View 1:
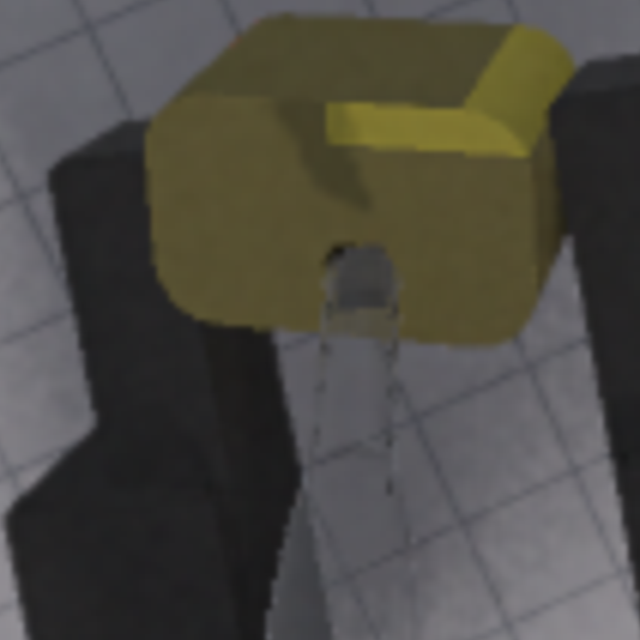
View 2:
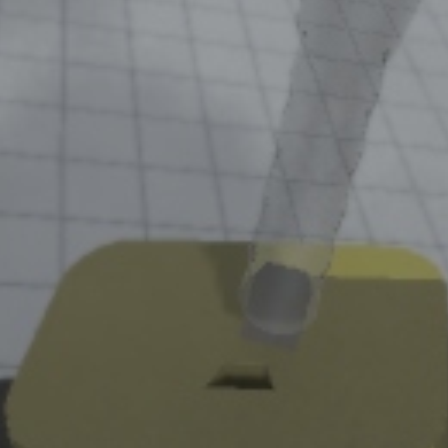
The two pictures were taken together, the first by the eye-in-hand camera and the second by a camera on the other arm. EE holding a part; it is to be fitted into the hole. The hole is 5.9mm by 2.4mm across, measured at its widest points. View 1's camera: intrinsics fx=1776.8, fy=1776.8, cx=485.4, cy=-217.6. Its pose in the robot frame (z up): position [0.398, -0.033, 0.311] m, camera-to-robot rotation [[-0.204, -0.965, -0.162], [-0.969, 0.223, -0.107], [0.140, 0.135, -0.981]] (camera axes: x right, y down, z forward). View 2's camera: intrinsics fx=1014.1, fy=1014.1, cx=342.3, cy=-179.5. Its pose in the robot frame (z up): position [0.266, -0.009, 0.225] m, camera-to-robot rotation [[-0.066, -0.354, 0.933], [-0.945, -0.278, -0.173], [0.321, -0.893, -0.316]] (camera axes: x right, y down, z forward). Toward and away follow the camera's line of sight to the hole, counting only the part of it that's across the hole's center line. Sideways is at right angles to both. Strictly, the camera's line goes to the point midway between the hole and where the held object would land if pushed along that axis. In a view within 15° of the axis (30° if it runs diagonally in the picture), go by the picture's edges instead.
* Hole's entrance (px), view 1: (350, 257)
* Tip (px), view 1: (364, 254)
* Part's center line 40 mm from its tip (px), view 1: (347, 550)
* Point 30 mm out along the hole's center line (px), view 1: (229, 435)
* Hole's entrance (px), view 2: (241, 375)
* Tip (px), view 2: (269, 335)
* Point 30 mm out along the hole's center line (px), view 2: (202, 84)
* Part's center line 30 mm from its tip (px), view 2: (339, 68)
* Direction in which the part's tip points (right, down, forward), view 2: [-0.20, 0.88, 0.43]
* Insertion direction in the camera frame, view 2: [0.06, 0.93, 0.36]
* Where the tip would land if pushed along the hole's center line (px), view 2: (271, 358)
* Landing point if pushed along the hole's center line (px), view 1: (372, 240)

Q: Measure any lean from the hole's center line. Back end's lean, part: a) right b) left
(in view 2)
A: a

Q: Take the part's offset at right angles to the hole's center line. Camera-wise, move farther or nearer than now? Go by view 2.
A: Nearer

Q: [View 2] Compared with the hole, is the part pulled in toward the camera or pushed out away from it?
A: Pushed out

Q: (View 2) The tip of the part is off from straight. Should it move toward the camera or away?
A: toward

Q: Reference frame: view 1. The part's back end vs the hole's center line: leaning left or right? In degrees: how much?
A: Right, 15.1 deg

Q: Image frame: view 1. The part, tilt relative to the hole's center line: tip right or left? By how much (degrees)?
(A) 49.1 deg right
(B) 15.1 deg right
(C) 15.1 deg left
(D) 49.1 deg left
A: C

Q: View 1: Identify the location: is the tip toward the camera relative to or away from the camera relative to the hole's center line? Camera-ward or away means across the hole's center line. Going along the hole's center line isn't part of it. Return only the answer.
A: Toward

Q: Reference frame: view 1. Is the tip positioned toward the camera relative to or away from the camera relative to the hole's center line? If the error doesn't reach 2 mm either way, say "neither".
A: Toward
